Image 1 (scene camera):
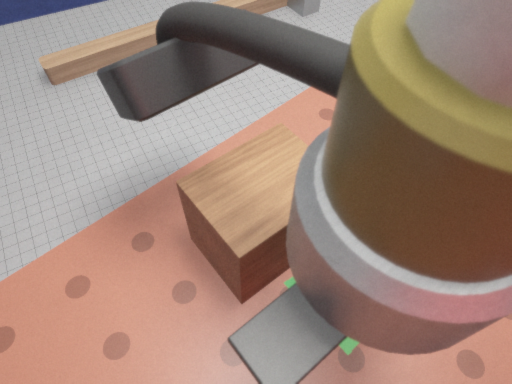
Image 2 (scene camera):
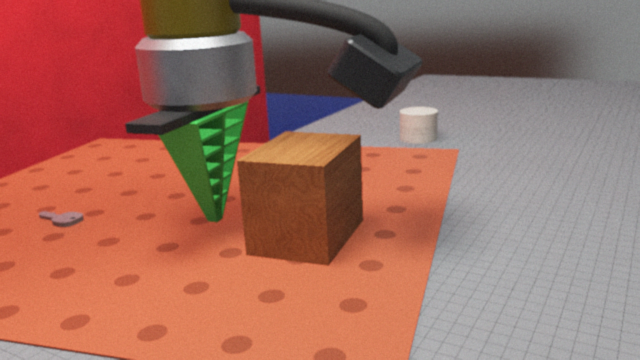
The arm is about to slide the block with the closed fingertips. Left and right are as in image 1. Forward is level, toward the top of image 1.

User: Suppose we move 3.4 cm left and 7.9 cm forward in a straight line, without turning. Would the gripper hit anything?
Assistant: Yes.
